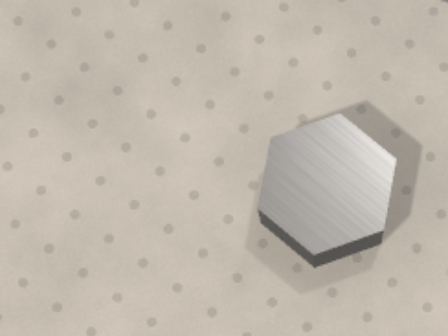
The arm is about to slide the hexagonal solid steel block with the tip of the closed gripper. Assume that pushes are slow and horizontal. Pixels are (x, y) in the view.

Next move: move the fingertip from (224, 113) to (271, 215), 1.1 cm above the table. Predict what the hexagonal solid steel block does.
It slides, and turns counterclockwise by about 20° (seen from above).

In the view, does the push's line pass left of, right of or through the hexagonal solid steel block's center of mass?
Left of it
